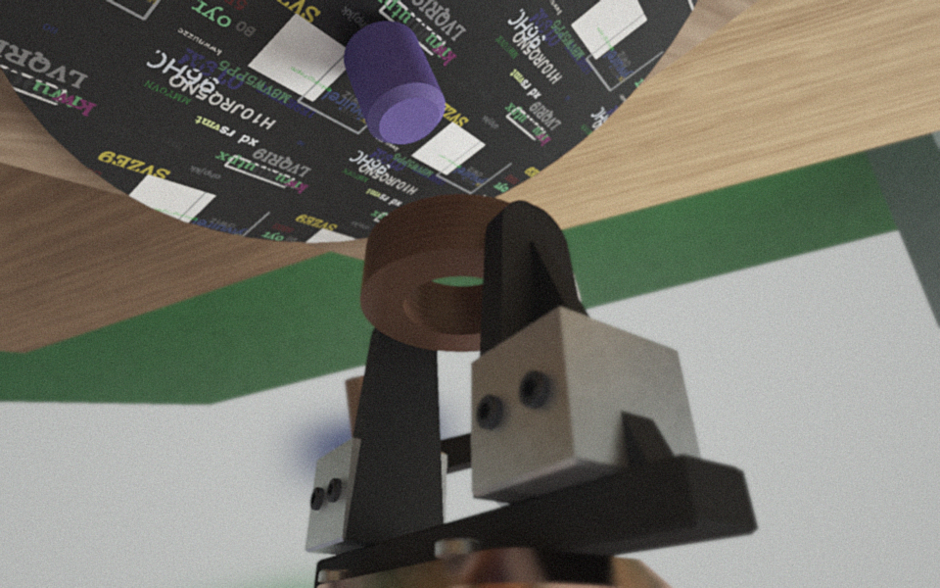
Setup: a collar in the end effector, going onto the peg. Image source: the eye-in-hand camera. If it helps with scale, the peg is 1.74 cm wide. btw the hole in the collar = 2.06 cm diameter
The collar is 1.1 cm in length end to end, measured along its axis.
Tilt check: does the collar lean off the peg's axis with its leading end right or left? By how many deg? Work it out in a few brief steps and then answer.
Leading end at [461, 256]
10 mm back along its center line: [461, 302]
If it were straight, that would be at [480, 302]
The difference has a component of 17.3 px left
At about 5.5 px/mm, that's 17.3 / 5.5 = 3.1 mm
Its tail end leans asin(3.1 / 10) = 18° that way, so its leading end points right
Answer: Right, 18 degrees

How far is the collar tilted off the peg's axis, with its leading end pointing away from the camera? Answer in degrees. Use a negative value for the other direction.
13
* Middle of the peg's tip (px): [409, 121]
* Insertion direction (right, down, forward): [-0.35, -0.86, 0.37]
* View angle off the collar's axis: 54 degrees
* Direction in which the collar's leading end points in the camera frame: [0.00, -0.85, 0.53]
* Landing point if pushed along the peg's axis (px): [406, 123]
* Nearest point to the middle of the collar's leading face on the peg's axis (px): [465, 254]
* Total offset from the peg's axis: 0.9 mm
